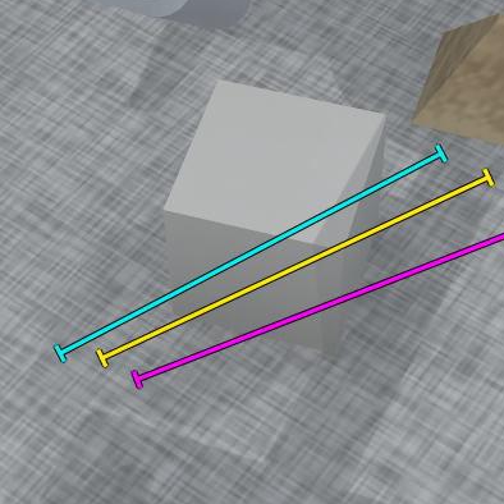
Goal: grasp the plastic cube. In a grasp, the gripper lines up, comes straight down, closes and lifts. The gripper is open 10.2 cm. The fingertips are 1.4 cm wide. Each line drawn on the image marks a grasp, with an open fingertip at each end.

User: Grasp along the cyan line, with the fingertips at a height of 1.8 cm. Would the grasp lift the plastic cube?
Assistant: Yes.
